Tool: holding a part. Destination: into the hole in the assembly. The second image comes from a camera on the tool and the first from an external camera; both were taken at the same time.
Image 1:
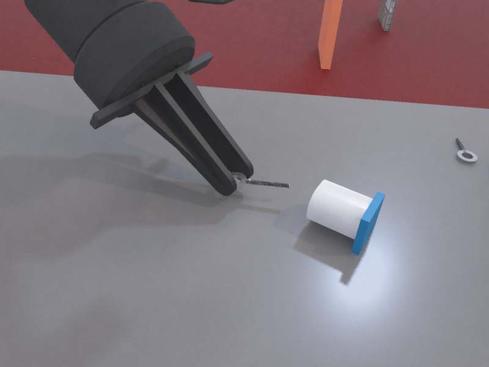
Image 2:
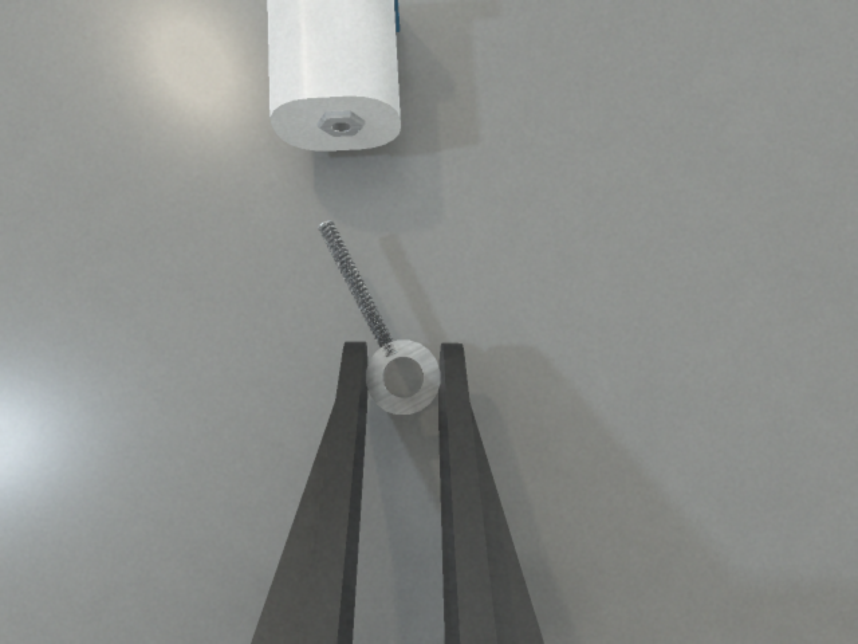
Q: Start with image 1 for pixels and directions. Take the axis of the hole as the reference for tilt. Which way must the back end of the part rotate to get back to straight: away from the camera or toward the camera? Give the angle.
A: Away from the camera, 17°

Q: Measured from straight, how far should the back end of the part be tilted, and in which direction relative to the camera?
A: 17°, away from the camera

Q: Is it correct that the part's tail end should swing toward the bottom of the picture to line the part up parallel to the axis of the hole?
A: No

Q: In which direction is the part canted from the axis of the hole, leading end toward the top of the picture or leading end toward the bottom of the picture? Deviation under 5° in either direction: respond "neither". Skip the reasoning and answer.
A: Up

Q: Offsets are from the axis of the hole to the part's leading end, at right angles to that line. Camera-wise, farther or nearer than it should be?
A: Farther

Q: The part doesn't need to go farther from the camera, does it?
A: No, it doesn't.

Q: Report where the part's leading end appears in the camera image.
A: (289, 185)

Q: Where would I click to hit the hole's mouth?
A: (314, 197)

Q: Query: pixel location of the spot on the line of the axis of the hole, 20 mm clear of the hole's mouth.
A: (288, 186)

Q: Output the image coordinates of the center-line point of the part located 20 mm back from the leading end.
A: (261, 183)

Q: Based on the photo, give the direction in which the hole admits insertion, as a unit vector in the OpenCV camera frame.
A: [0.85, 0.37, -0.38]

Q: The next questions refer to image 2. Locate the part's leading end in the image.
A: (325, 224)

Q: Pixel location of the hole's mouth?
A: (341, 127)

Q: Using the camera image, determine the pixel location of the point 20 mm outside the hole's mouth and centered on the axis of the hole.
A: (344, 213)

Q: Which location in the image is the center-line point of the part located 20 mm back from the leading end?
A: (364, 302)

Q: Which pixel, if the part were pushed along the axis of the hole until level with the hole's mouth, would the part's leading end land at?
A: (322, 136)

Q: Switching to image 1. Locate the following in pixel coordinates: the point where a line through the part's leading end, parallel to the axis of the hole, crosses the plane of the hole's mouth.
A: (316, 197)
